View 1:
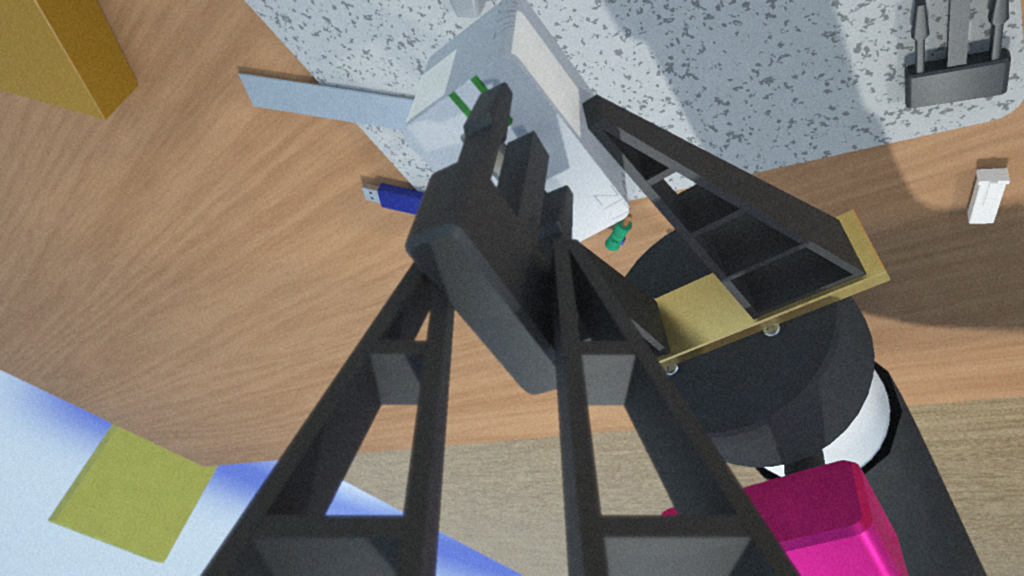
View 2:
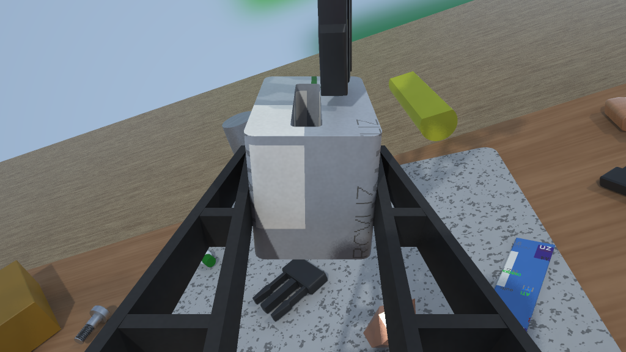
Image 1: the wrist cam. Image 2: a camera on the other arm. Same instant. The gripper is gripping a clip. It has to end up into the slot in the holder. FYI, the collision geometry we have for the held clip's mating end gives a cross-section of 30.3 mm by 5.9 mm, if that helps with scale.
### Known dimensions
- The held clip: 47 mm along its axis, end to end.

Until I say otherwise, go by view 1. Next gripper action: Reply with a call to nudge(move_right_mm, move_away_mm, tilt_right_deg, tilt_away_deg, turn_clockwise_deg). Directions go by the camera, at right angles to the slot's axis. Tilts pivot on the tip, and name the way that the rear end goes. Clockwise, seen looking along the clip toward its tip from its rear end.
nudge(-1.4, 10.3, 4, 0, -7)
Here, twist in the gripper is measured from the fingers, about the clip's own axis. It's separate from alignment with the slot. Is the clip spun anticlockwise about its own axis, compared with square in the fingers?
yes
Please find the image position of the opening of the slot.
(519, 182)
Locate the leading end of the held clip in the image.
(528, 147)
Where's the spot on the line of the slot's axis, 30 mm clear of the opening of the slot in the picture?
(510, 282)
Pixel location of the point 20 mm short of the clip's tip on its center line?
(516, 210)
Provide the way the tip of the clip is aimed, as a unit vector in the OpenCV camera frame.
[0.12, -0.68, 0.72]
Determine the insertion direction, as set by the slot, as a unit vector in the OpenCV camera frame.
[0.06, -0.69, 0.72]
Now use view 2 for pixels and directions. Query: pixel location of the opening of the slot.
(307, 102)
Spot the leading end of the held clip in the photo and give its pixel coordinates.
(338, 81)
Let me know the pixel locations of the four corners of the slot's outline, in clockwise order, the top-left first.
(295, 83), (320, 83), (322, 126), (290, 126)
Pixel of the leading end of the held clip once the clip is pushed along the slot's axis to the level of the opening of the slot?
(337, 93)
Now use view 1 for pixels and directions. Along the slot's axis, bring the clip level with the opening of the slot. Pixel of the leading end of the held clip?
(529, 139)
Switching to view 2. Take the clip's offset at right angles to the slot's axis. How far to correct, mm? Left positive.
8 mm
